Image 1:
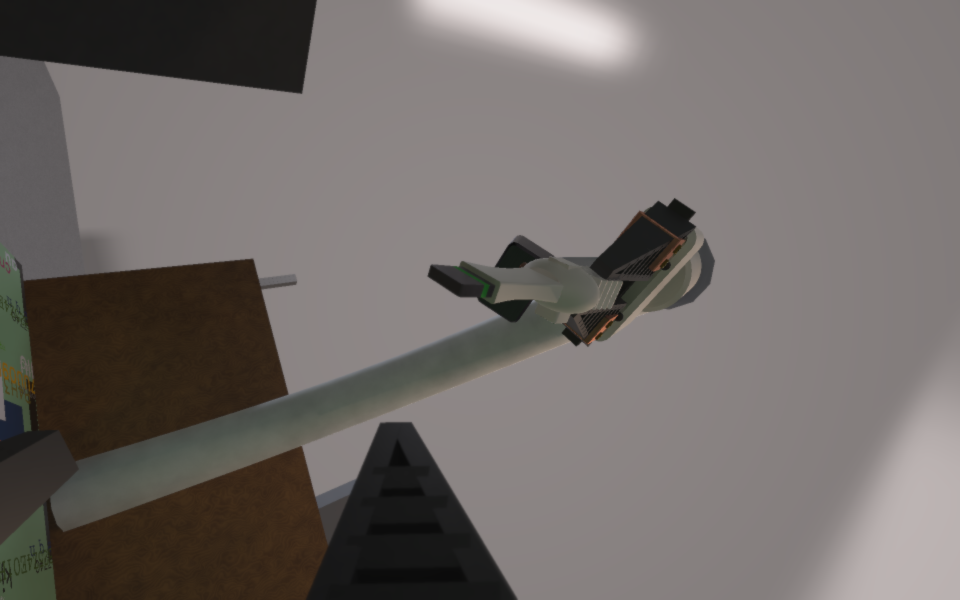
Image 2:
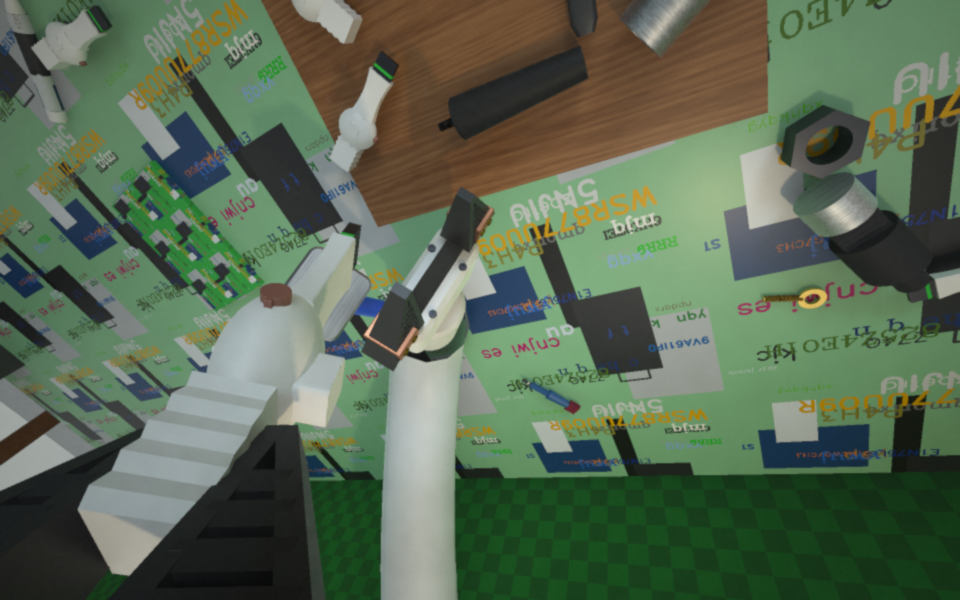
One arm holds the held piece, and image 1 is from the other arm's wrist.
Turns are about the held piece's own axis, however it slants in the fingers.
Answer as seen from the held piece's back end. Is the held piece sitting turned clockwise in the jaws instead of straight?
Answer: yes
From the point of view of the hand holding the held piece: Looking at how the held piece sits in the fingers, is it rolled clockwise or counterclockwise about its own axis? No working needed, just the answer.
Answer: clockwise
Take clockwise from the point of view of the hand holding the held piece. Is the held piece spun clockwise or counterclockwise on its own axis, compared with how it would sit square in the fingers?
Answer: clockwise
